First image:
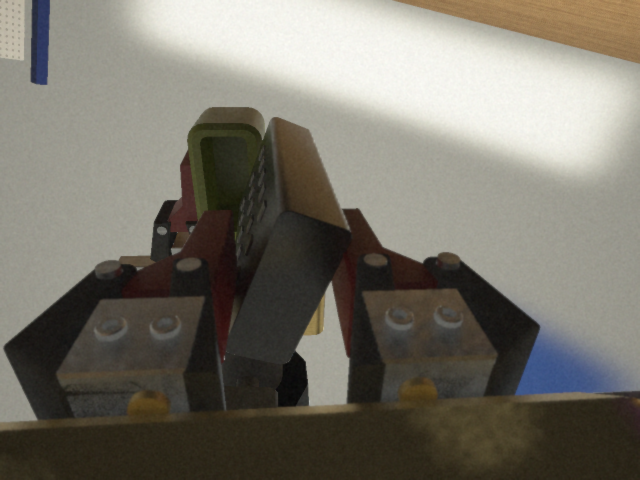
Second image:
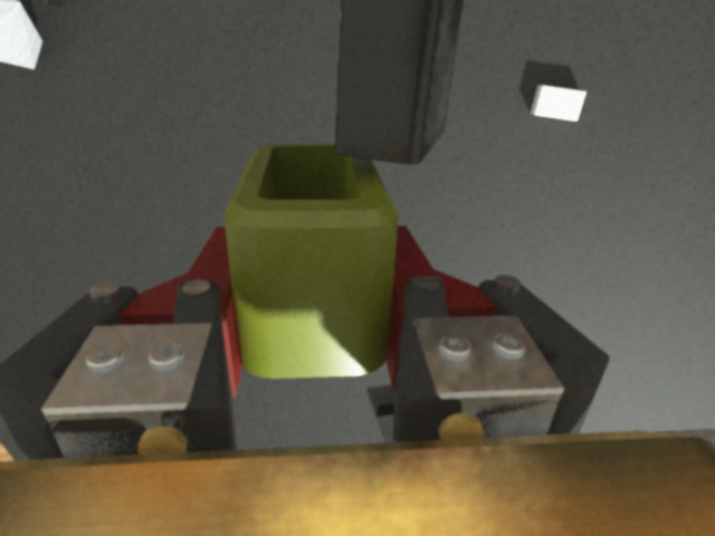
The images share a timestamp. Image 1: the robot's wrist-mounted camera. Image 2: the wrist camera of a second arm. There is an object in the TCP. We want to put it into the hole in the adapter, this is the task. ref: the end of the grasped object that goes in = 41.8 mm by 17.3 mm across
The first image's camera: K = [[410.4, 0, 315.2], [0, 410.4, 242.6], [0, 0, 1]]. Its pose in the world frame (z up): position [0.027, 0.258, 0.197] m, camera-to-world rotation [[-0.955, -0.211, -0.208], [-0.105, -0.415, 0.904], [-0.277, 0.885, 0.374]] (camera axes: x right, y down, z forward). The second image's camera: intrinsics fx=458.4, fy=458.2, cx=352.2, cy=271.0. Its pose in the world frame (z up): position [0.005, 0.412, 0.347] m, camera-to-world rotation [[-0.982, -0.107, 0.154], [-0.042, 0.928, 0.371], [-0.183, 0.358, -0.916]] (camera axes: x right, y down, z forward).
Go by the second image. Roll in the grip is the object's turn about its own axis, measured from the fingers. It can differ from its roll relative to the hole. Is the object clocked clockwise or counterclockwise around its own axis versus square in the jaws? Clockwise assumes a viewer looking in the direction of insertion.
Clockwise
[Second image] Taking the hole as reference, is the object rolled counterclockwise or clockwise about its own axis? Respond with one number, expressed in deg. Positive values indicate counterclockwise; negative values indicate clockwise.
-22
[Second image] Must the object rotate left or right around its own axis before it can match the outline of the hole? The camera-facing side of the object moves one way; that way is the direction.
Right
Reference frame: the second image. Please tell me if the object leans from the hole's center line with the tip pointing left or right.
Left
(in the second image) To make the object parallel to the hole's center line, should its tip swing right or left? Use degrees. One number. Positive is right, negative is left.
2
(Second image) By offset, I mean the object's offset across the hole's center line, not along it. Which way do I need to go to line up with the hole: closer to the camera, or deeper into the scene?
Closer to the camera.
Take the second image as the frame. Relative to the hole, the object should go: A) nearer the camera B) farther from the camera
A
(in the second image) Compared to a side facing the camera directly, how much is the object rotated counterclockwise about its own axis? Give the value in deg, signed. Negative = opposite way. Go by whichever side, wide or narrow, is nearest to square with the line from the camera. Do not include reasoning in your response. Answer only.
-11
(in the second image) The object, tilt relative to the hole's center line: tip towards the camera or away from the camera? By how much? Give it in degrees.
0°
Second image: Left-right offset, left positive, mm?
-19 mm
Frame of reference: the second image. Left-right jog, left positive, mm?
19 mm
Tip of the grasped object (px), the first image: (274, 171)
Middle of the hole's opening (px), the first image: (227, 187)
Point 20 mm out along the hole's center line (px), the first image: (221, 207)
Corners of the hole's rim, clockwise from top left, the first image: (199, 136), (246, 136), (252, 231), (210, 232)
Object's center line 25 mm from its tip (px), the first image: (276, 195)
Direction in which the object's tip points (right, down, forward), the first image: [-0.11, -0.50, 0.86]
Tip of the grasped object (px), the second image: (396, 141)
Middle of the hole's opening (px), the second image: (309, 167)
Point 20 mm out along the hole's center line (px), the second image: (307, 65)
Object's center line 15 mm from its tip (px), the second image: (404, 70)
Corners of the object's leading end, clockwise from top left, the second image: (330, 154), (381, 124), (445, 131), (418, 166)
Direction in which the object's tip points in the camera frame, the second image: [-0.06, 0.89, 0.45]
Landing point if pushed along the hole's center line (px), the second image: (395, 158)
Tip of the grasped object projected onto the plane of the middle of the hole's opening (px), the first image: (274, 167)
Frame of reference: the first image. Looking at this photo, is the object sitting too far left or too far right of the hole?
It's sitting too far right.
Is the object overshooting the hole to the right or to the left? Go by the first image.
right
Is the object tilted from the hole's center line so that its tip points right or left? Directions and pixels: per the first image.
Left
